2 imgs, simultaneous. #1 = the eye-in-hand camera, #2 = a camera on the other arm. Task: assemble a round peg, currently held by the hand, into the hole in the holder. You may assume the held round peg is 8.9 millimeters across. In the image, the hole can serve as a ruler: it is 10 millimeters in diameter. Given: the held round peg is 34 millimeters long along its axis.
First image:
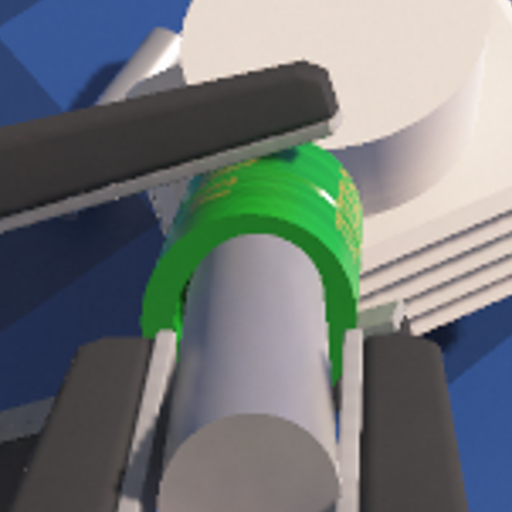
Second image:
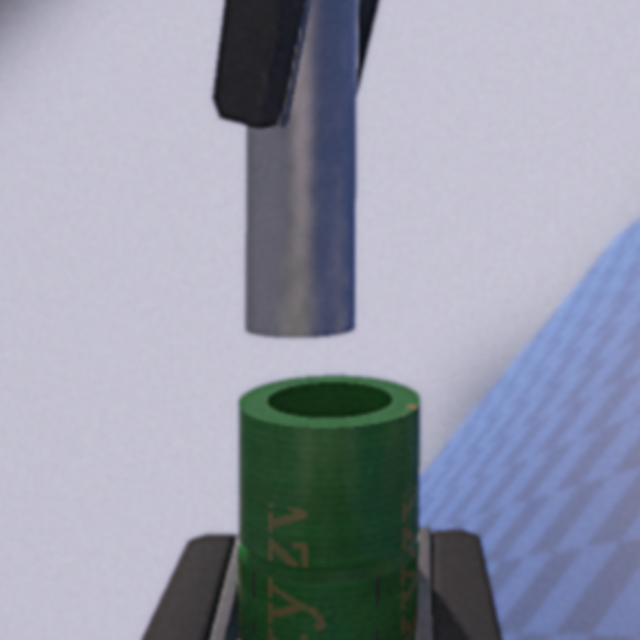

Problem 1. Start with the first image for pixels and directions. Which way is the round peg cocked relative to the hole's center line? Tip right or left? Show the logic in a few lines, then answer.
Tip at [255, 301]
30 mm back along its center line: [250, 474]
If it were straight, that would be at [214, 488]
The difference has a component of 32.7 px right
At about 19.86 px/mm, that's 32.7 / 19.86 = 1.6 mm
Its back end leans asin(1.6 / 30) = 3° that way, so its tip points left
So: Left
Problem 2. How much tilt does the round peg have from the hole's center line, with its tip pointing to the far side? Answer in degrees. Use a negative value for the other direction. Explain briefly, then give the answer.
If it were straight, the round peg would be seen about 18° from end-on
It's seen about 16° from end-on
Its back end leans 18 - 16 = 2° to the near side, so its tip points to the far side
So: 2
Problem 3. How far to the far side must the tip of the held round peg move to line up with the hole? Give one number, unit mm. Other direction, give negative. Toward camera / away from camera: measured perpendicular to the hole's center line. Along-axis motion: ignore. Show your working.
The first image: tip at [255, 301], hole at [249, 320]
The second image: tip at [300, 328], hole at [330, 399]
Let g be the gap along the axis, d the offset away from the first image's camera, and s the offset to the right in the first image
s ≈ 0.1 mm
In the first image it looks -1.2 mm out along the axis: 0.32 g + 0.95 d = -1.2
In the second image it looks 5.6 mm out along the axis: 0.96 g - 0.16 d + 0.24 s = 5.6
Solving: g = 5.3 mm, d = -3.0 mm
So: 3.0
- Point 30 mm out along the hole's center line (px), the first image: [208, 502]
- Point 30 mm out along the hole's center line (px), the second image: [332, 20]
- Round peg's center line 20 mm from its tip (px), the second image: [301, 79]
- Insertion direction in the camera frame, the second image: [-0.02, 0.99, 0.10]
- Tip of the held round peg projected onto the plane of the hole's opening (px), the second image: [299, 393]
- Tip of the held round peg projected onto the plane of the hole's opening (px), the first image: [261, 277]
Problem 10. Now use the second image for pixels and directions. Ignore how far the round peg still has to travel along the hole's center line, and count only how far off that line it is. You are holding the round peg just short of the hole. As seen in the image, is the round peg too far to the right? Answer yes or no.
No
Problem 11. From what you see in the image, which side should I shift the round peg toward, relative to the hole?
The right
